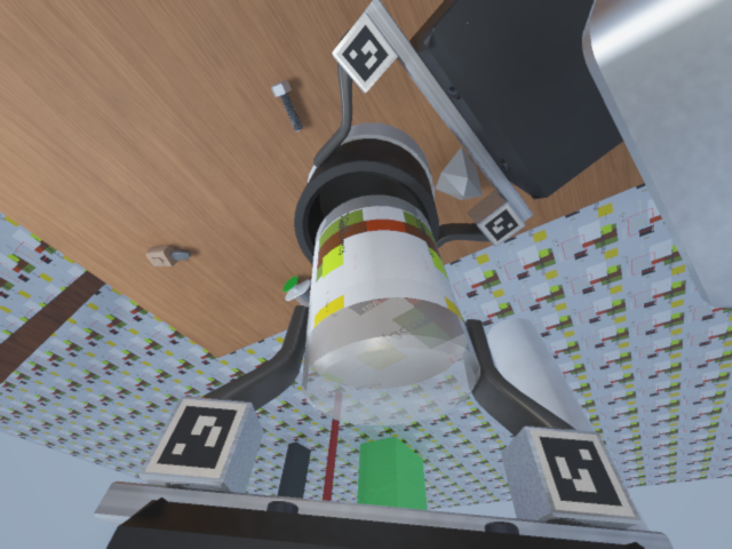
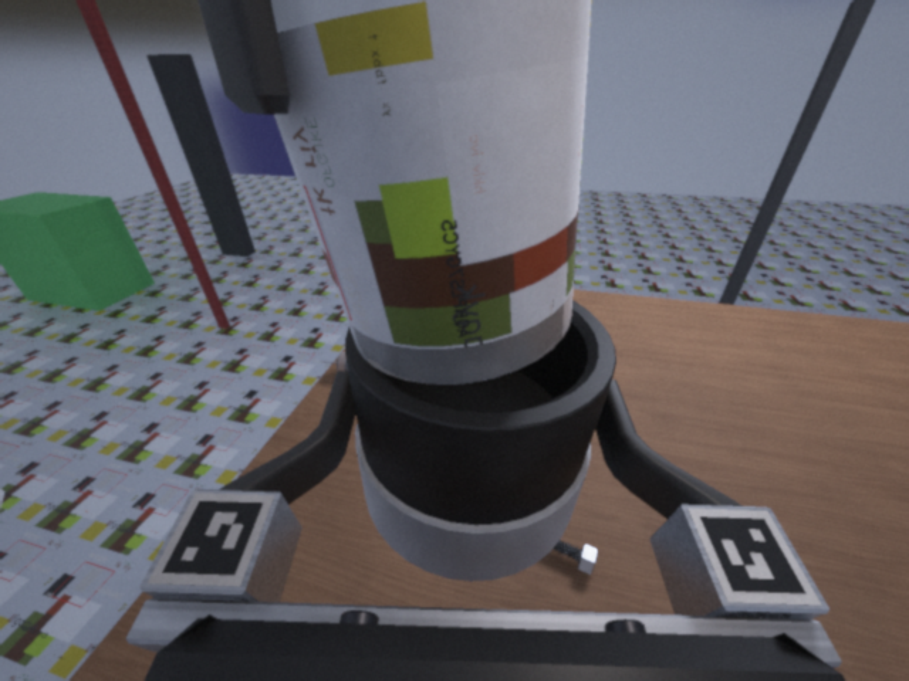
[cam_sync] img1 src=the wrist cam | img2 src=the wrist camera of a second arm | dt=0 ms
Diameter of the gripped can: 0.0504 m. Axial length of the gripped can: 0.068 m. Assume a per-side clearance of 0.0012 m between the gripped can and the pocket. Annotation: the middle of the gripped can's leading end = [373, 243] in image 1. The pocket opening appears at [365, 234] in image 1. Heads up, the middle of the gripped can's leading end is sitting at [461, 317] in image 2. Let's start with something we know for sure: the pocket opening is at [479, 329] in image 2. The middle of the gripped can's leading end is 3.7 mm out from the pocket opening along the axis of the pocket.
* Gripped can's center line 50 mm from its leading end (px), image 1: [385, 339]
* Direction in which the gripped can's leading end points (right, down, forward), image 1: [-0.06, -0.69, 0.72]
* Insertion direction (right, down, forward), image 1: [0.07, -0.62, 0.78]
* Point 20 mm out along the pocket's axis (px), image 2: [484, 252]
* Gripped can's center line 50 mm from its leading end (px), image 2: [424, 61]
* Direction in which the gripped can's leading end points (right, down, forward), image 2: [0.13, 0.80, 0.59]
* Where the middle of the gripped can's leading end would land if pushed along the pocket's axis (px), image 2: [460, 330]
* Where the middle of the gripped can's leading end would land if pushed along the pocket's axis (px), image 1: [374, 239]

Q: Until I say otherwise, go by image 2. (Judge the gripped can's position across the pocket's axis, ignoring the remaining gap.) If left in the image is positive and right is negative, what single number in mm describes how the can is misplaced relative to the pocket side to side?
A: +5 mm

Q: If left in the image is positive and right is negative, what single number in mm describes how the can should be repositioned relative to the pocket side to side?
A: -5 mm

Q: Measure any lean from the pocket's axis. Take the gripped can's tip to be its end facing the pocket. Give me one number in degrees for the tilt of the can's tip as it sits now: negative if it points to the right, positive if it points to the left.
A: -8.6°

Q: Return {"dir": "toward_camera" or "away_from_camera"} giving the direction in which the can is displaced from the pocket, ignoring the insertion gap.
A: {"dir": "toward_camera"}

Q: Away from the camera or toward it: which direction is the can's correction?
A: Away from the camera.

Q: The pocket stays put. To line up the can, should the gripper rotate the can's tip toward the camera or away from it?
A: Rotate the tip 1.9° toward the camera.
